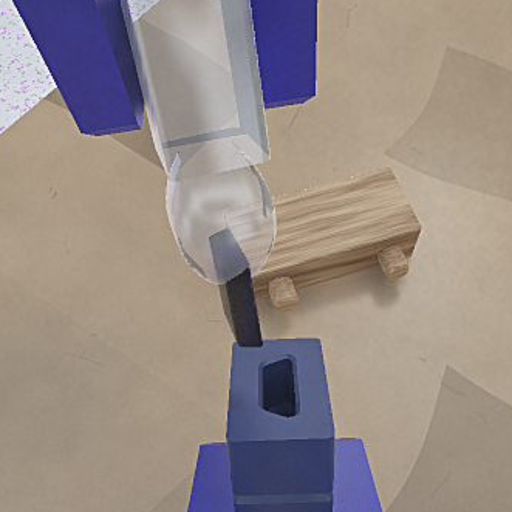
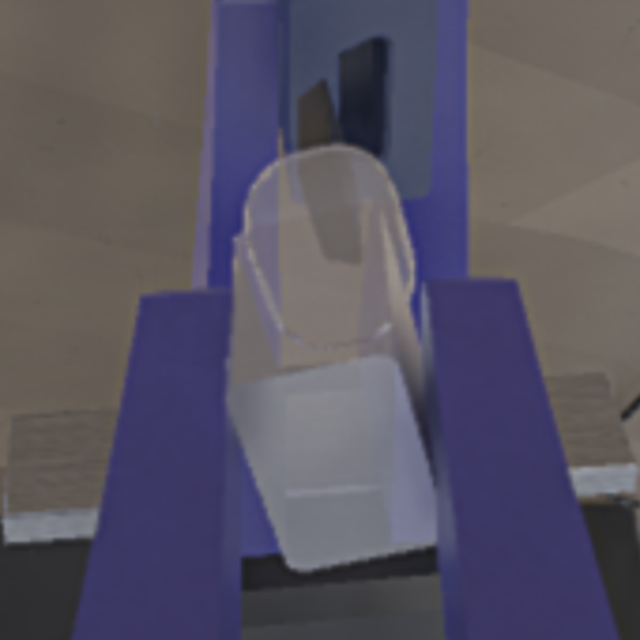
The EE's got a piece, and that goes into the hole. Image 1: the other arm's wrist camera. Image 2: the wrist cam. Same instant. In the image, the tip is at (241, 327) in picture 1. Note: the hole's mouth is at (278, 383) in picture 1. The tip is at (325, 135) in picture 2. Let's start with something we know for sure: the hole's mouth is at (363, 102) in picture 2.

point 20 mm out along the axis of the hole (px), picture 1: (273, 260)
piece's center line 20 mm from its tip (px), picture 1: (215, 191)
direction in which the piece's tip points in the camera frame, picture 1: [0.14, 0.82, 0.55]
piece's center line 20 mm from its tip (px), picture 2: (331, 266)
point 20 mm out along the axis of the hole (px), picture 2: (395, 215)
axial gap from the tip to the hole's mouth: 0.9 cm
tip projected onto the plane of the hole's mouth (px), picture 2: (315, 88)
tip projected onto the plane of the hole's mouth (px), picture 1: (245, 377)
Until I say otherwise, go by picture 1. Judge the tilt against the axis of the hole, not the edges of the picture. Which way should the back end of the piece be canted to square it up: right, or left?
It should be canted right.
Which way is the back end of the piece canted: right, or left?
It's canted left.
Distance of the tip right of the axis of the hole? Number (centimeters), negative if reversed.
-0.5
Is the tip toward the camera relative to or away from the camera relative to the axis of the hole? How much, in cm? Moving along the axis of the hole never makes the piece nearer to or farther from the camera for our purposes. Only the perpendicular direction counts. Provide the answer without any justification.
0.2 cm away
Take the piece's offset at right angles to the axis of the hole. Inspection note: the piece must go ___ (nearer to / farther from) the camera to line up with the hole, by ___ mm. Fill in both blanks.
Nearer to, 2 mm
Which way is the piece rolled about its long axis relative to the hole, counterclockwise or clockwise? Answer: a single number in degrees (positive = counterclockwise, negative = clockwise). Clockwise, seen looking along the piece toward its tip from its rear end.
15
